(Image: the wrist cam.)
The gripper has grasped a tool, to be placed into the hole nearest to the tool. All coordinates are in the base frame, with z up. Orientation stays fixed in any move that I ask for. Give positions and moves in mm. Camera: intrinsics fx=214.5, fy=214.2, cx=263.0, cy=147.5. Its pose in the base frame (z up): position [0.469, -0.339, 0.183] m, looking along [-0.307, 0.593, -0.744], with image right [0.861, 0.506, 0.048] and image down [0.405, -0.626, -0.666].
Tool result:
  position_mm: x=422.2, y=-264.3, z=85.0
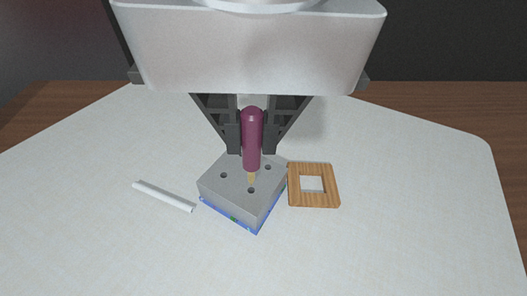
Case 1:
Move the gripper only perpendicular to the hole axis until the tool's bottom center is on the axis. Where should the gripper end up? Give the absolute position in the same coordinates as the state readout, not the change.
x=422.1, y=-264.1, z=85.0

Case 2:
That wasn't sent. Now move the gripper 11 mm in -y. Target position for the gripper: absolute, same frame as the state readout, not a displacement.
x=422.2, y=-275.3, z=85.0
